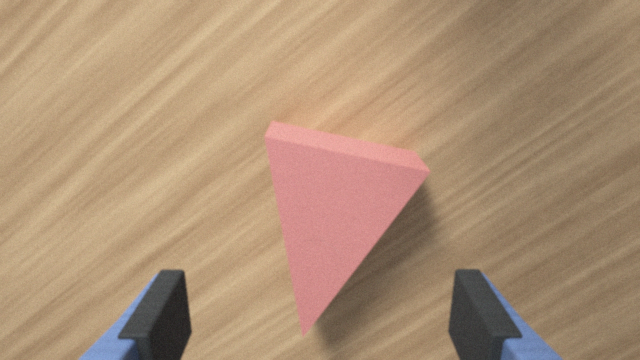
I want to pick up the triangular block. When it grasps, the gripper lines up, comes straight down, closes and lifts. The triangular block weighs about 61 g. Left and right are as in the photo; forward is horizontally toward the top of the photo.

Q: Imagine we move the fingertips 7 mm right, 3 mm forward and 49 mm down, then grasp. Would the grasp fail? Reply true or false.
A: false

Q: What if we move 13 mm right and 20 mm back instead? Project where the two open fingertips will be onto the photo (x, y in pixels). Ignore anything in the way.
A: [238, 357] and [487, 357]

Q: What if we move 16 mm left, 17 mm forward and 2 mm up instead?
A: [119, 254] and [398, 253]
